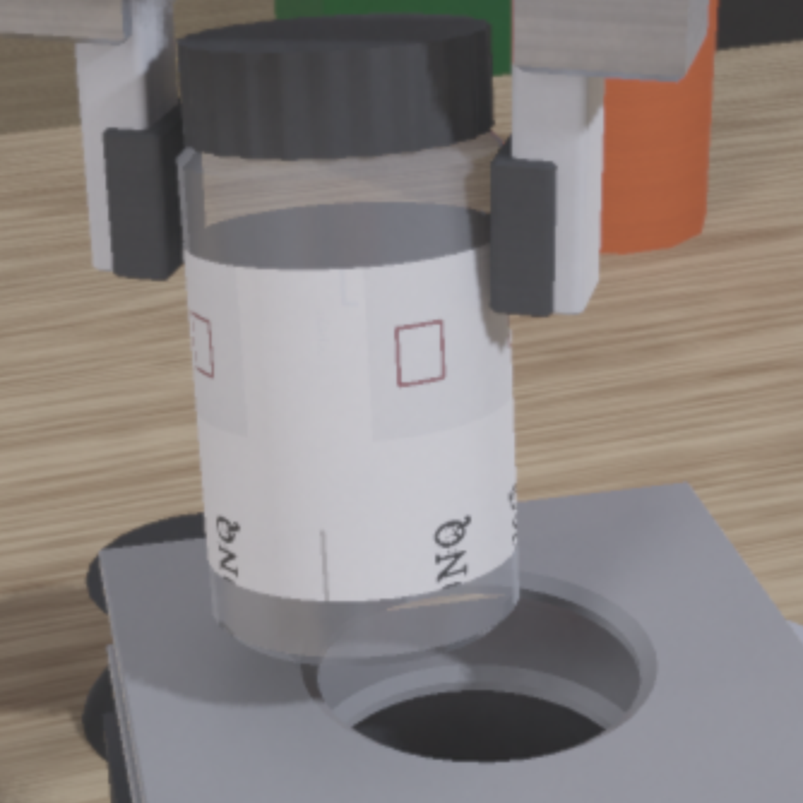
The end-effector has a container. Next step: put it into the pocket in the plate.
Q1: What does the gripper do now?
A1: Tilt the container's tail end 2 degrees right and 10 degrees toward the camera, pivoting on its lower end. Move the container 1.43 cm right and 0.20 cm toward the camera. Then push it straight in.
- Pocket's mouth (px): [478, 658]
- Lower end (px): [366, 611]
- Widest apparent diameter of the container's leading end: 274 px
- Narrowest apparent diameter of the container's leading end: 102 px
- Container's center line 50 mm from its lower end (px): [344, 228]
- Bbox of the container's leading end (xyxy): [229, 562, 502, 666]
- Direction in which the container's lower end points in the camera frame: [0.05, 0.96, 0.29]
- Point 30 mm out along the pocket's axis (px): [479, 451]
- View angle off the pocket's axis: 57 degrees
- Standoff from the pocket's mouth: 0.60 cm
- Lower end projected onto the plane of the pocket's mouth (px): [367, 650]
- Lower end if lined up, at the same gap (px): [478, 618]
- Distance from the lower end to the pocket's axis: 1.44 cm
